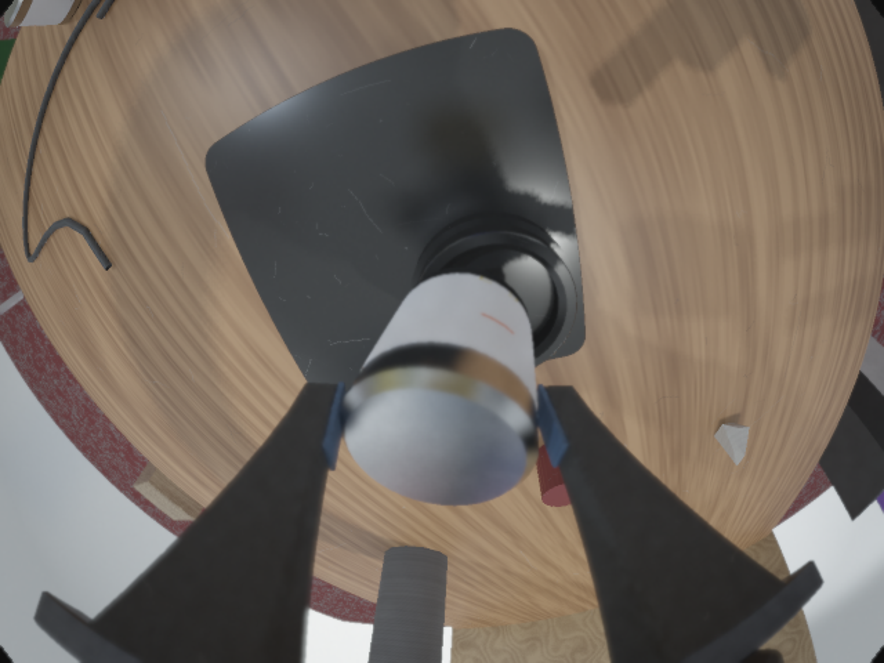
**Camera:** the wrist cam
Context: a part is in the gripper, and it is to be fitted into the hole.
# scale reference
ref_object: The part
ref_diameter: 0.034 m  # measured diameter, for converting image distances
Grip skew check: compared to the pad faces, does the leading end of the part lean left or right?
Right
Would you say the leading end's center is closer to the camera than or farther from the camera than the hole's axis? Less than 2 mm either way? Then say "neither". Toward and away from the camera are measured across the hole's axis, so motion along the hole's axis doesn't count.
neither
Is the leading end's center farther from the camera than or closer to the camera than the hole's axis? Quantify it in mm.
1.5 mm closer
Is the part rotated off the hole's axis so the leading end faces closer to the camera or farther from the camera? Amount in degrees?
2 degrees farther
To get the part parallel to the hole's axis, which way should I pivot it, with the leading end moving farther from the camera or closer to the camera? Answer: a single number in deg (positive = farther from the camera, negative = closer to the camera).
-2
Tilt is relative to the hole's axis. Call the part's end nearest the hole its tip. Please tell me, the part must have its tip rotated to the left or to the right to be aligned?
To the left.
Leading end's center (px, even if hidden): [465, 325]
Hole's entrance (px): [496, 313]
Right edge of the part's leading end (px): [522, 323]
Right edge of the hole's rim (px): [560, 308]
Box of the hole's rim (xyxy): [431, 251, 560, 365]
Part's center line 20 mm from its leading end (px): [454, 371]
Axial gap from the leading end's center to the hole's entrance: 7.6 mm
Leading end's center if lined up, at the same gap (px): [499, 327]
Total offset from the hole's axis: 9.1 mm
